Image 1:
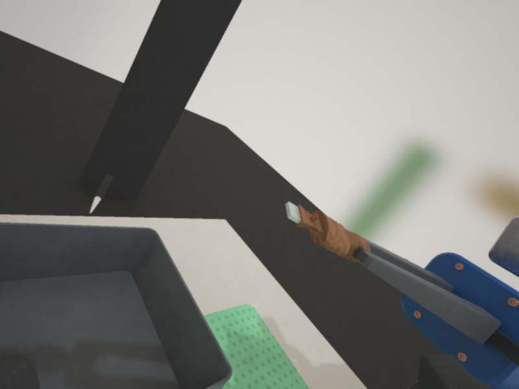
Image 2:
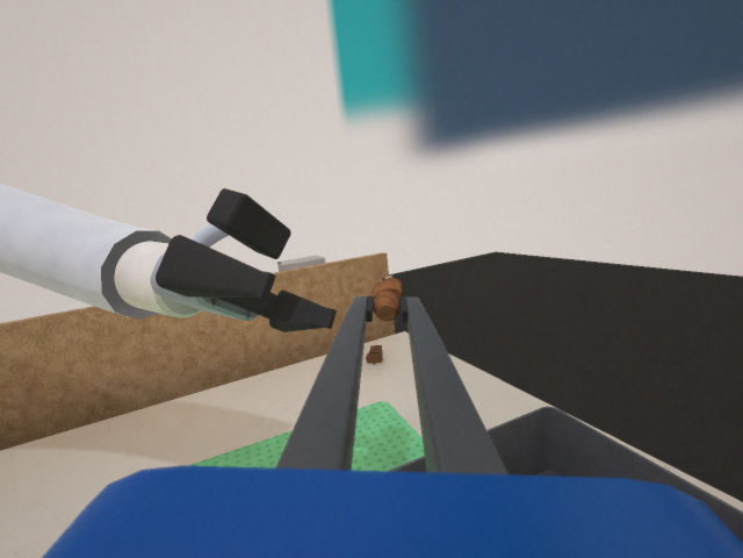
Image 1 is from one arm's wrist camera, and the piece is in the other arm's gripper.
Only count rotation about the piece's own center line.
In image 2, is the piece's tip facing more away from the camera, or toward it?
away

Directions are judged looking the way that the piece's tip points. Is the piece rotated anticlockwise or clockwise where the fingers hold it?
anticlockwise

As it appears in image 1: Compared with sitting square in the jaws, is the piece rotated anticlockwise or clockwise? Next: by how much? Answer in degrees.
clockwise, 25°

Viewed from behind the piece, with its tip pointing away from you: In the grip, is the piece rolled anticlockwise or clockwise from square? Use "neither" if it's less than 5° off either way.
anticlockwise

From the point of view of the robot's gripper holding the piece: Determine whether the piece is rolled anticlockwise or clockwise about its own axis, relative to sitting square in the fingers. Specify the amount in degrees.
anticlockwise, 25°
